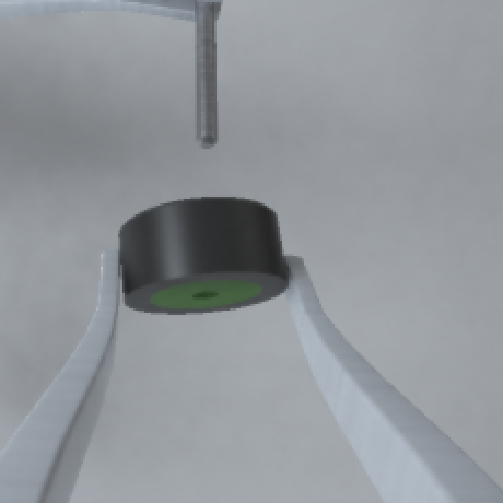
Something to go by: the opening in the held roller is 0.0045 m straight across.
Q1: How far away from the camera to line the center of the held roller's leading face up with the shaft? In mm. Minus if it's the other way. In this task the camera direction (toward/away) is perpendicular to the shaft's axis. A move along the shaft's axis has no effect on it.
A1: -3.3
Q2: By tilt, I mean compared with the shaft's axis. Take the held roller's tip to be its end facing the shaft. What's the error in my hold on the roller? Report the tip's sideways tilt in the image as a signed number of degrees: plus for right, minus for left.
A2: -6.0°
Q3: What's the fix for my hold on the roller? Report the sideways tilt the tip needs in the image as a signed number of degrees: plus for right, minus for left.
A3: 6.0°
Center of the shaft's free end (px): [206, 146]
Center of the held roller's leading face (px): [197, 224]
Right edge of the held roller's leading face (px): [276, 216]
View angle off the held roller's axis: 71.0°
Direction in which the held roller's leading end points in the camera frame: [-0.07, -0.93, 0.37]
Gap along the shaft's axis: 13.2 mm
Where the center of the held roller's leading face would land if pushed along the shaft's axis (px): [196, 154]
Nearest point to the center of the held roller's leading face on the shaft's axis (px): [207, 217]
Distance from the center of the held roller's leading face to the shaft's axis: 3.8 mm
